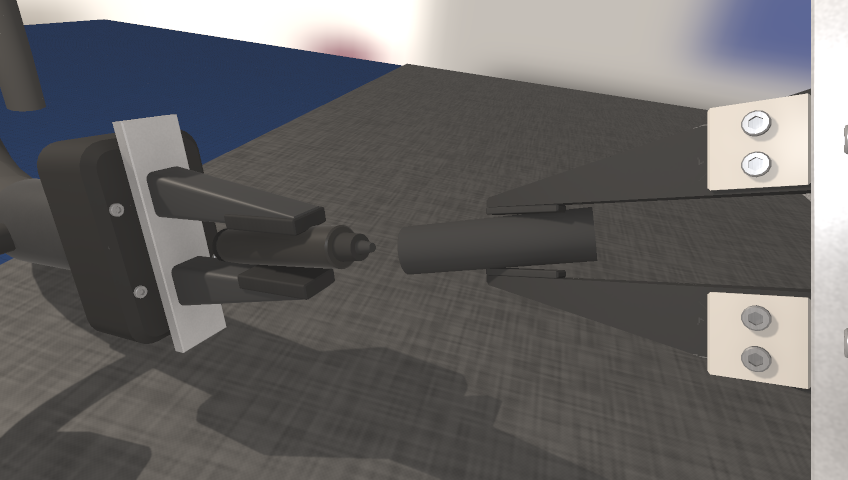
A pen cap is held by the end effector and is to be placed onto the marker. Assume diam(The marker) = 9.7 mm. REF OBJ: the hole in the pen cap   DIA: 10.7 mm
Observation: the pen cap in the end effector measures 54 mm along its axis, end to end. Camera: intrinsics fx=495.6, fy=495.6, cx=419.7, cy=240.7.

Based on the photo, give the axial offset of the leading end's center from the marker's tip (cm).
1.19 cm

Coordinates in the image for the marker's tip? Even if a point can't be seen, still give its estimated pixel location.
[372, 247]

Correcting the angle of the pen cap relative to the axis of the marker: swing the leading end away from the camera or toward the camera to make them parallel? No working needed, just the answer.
away

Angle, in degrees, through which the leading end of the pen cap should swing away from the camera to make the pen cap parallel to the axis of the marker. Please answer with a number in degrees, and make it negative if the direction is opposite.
20.9

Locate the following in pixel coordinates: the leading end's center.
[406, 250]

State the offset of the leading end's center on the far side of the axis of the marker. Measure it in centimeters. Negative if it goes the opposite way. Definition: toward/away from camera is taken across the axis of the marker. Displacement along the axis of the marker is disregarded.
0.23

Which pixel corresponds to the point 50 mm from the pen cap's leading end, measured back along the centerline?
[580, 235]

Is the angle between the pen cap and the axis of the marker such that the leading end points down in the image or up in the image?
down

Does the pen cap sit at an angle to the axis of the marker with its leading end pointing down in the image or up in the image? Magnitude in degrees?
down, 5.6°

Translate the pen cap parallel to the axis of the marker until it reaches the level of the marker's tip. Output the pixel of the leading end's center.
[377, 250]

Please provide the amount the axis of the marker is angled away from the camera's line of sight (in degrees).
44.8°

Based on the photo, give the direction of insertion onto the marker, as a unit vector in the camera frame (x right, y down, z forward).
[-0.77, 0.00, 0.64]
